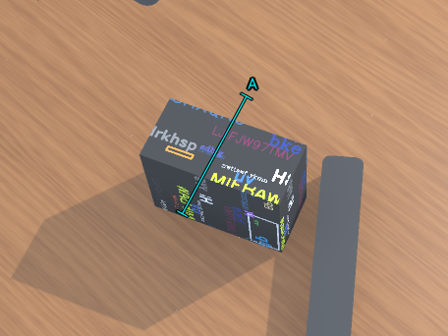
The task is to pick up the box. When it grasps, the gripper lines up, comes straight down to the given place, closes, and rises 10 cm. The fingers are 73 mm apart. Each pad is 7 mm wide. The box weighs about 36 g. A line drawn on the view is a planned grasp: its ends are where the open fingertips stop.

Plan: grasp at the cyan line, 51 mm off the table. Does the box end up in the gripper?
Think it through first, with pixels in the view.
Open fingertips: (182, 213) and (246, 96)
Way in: clear.
The fingers overlap it by 5 mm from their tips.
Width at the pads: 35 mm
Once gripped, the pads press on it head-on.
Weight: about 36 g
Center of mass: (227, 177), 4 mm horizontally from the middle of where it's gripped
The pads can hold that.
Answer: Yes.
